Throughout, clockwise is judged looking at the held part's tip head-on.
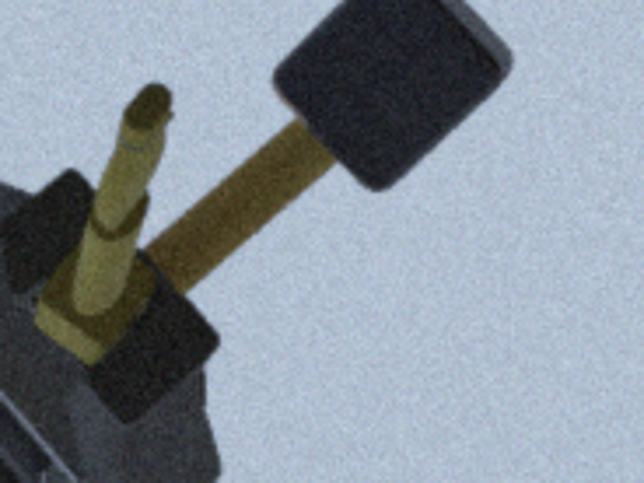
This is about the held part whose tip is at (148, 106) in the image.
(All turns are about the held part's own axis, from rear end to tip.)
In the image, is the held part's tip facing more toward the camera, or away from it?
toward
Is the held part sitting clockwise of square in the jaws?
no
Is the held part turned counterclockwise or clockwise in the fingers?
counterclockwise
